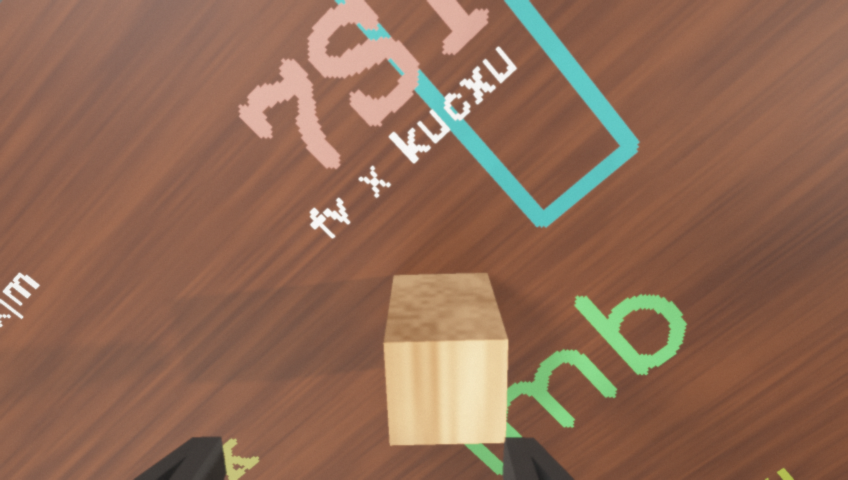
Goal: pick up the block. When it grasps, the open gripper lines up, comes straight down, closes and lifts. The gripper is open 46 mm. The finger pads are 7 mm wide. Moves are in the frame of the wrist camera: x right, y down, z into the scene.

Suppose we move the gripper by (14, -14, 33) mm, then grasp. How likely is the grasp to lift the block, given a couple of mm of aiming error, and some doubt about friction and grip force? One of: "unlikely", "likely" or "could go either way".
likely

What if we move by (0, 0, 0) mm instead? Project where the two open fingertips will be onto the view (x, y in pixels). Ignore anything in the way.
(225, 453) and (502, 454)

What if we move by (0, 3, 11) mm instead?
(246, 447) and (494, 447)

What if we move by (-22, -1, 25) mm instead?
(166, 398) and (381, 398)
